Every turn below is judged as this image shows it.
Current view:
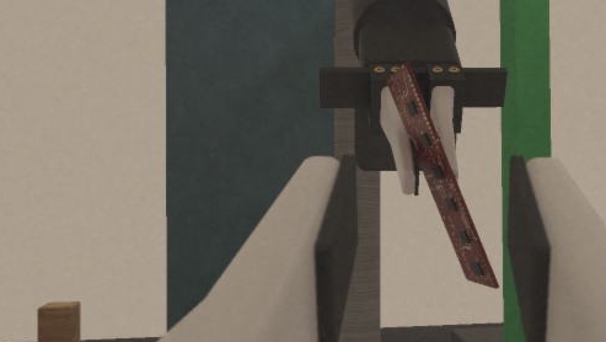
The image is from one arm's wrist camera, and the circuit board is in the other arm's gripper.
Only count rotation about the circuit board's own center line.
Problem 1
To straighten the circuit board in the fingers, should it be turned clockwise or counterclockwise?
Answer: clockwise
